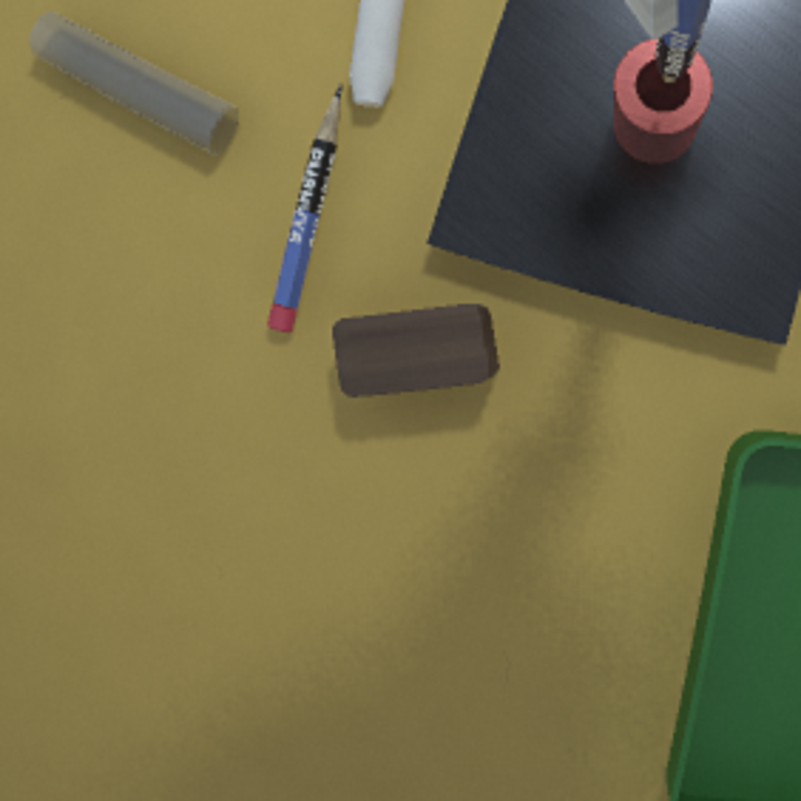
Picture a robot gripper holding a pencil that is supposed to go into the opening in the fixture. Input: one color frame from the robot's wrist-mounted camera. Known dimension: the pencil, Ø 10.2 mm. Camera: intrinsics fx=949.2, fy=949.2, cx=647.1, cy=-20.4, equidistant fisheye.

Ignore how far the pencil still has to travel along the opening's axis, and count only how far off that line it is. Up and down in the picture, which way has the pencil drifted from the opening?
Down
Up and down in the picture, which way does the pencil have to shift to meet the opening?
Up
